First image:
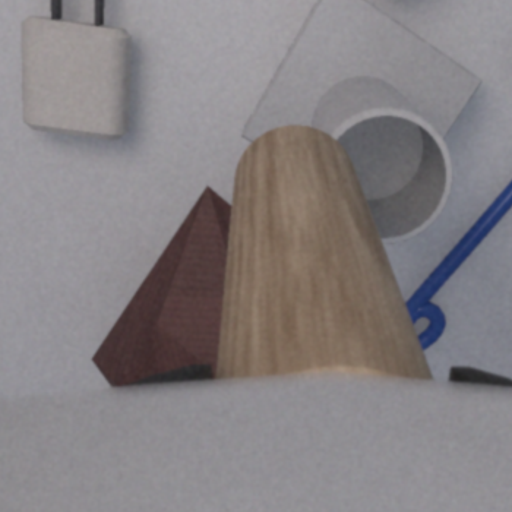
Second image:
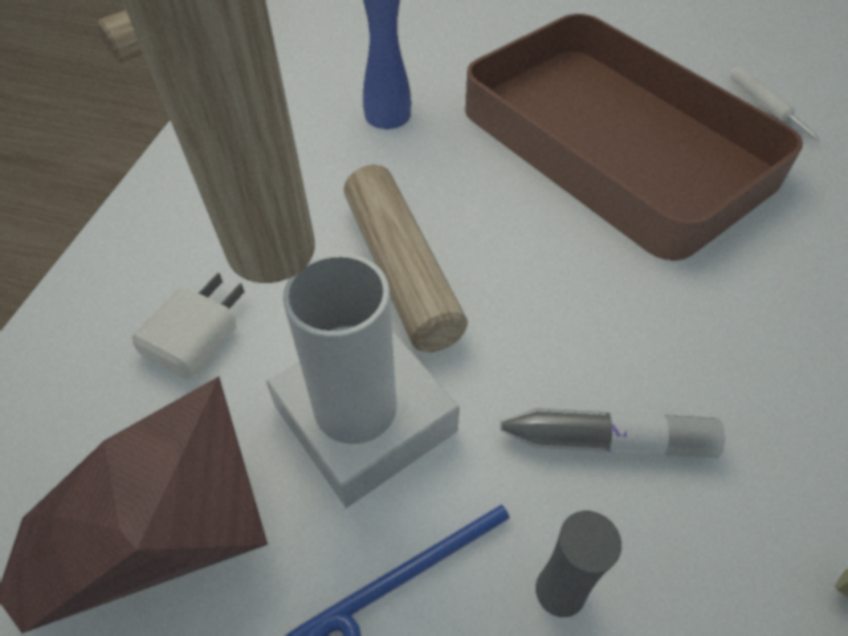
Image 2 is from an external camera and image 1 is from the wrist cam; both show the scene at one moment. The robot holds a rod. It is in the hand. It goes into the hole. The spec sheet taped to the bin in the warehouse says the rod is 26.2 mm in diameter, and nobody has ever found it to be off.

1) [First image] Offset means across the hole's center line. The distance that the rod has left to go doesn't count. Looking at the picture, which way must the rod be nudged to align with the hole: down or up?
Down
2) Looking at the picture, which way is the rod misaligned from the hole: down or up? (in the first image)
Up
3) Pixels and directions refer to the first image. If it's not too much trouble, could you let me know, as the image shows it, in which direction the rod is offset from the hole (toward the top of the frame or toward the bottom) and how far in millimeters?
Toward the top of the frame, 1 mm
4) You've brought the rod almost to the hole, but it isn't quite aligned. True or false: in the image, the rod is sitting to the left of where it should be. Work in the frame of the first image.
True
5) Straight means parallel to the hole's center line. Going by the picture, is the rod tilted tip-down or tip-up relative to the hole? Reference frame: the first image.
tip-up
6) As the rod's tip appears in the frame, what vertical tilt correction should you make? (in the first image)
Tip tilted down
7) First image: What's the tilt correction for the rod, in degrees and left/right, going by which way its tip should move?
2° right
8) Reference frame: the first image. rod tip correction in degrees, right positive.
2
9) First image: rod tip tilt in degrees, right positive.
-2
